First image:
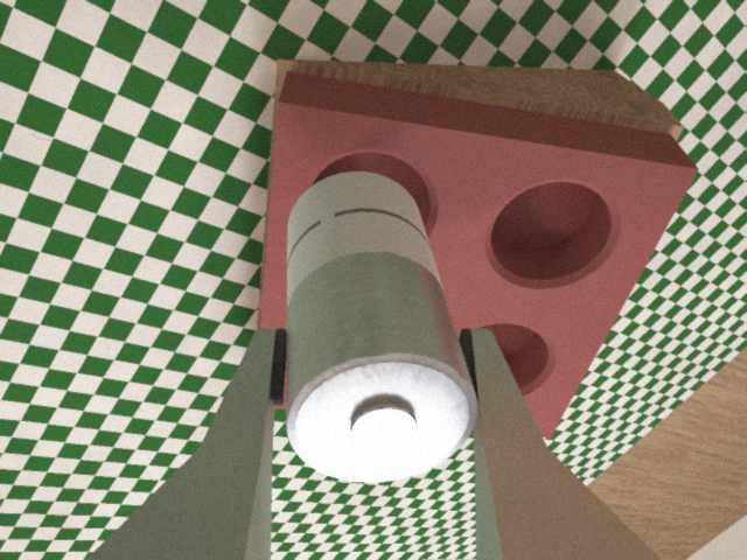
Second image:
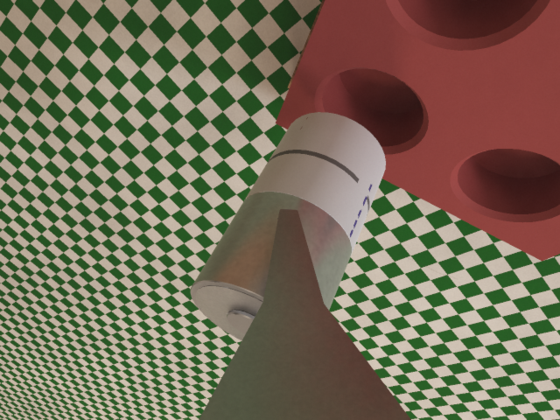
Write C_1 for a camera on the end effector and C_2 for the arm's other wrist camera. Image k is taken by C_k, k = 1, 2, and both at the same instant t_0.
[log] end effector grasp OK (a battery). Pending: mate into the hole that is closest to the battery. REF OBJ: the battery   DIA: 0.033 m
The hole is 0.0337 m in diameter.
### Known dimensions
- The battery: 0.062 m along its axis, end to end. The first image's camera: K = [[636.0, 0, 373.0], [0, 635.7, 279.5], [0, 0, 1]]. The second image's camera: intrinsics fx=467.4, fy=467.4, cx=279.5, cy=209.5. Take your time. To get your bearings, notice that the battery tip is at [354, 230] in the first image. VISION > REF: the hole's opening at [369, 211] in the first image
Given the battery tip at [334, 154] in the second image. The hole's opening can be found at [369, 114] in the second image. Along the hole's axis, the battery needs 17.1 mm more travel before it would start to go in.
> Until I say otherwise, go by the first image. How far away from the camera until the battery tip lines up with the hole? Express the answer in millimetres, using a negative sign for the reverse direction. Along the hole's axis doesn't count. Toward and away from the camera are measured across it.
+5.2

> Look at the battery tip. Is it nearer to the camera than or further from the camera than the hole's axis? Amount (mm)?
Nearer, 5.2 mm

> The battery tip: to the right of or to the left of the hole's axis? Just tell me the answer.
Left

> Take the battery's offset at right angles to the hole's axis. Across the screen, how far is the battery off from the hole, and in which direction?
3.6 mm to the left

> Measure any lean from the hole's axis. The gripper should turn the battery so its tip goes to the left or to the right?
So the tip goes to the right.

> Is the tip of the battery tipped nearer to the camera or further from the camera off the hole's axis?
Further

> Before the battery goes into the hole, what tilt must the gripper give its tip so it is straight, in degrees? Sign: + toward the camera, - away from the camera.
+1.6°
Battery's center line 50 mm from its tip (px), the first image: [376, 378]
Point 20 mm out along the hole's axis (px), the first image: [368, 255]
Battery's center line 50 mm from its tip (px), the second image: [268, 284]
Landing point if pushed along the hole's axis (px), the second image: [351, 115]
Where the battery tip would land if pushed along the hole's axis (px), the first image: [356, 194]

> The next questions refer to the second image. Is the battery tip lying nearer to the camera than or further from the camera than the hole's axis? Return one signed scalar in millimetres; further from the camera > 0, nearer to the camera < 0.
+3.6

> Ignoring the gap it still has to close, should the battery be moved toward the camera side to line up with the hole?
Yes

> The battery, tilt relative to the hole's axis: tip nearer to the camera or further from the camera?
Further

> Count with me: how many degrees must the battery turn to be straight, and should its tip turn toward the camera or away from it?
5.8 degrees, toward the camera.
